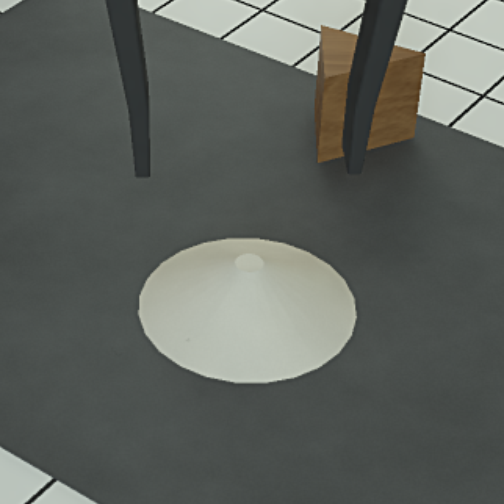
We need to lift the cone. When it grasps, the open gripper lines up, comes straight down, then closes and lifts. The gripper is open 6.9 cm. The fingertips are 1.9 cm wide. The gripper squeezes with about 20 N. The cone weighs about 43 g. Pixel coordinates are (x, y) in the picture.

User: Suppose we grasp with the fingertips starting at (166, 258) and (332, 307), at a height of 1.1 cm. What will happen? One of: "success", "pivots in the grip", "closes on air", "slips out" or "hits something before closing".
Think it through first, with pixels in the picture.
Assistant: Way in: clear.
The fingers overlap it by 1.1 cm from their tips.
They meet a corner or a slope.
That's too steep for friction to hold.
Answer: slips out
